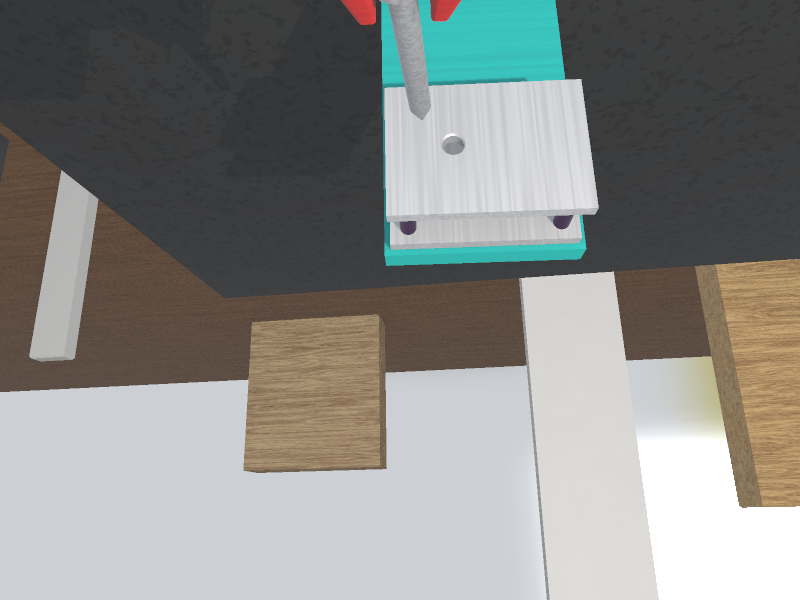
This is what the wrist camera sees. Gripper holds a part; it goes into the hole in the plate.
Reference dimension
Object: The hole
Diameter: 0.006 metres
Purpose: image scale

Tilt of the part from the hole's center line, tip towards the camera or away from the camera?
away
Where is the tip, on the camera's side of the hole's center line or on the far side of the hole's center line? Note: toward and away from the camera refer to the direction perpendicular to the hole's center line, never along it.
camera's side
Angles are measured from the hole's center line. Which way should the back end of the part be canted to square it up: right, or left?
It should be canted right.
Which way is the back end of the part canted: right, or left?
It's canted left.
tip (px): (422, 118)
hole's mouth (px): (453, 144)
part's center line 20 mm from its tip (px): (415, 79)
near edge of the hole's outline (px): (453, 153)
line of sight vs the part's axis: 23°
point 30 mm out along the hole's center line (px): (457, 73)
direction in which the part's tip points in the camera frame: [0.10, 0.13, 0.99]
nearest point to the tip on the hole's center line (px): (457, 85)
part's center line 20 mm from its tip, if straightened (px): (421, 61)
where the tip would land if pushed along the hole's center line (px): (422, 173)
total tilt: 12°
